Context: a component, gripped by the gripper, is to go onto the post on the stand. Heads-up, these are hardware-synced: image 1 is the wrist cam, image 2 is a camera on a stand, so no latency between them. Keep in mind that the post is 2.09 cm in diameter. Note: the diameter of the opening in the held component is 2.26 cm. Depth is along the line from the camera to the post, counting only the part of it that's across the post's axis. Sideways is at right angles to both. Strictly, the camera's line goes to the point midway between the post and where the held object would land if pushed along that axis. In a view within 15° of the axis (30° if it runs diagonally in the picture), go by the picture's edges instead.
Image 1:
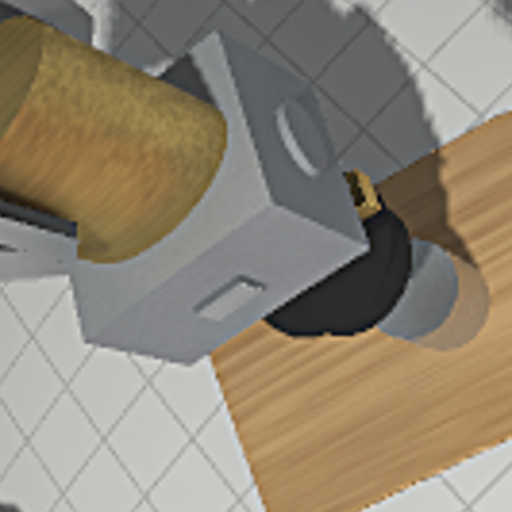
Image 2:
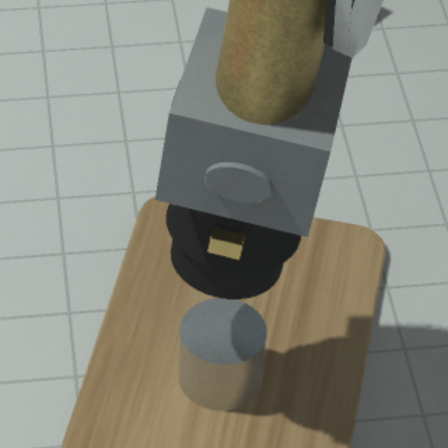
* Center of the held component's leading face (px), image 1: (352, 268)
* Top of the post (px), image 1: (410, 289)
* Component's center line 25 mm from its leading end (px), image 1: (265, 232)
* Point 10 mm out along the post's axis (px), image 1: (388, 279)
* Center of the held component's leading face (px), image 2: (226, 259)
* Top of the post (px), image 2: (223, 330)
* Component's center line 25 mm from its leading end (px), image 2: (243, 177)
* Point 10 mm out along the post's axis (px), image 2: (225, 303)
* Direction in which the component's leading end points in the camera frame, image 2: [-0.12, 0.68, 0.73]
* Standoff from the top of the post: 24.7 mm
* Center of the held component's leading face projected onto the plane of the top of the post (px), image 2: (221, 329)
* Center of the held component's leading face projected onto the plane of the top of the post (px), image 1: (409, 292)

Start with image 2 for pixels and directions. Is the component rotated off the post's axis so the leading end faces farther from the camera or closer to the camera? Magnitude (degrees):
3° closer

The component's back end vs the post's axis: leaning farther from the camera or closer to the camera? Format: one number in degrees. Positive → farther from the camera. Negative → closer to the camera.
3

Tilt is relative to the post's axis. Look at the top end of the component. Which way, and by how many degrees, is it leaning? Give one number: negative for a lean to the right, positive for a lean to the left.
-6°

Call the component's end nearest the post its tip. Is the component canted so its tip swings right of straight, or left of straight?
Left

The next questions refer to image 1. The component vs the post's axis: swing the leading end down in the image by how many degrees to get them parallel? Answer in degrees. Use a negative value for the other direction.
0
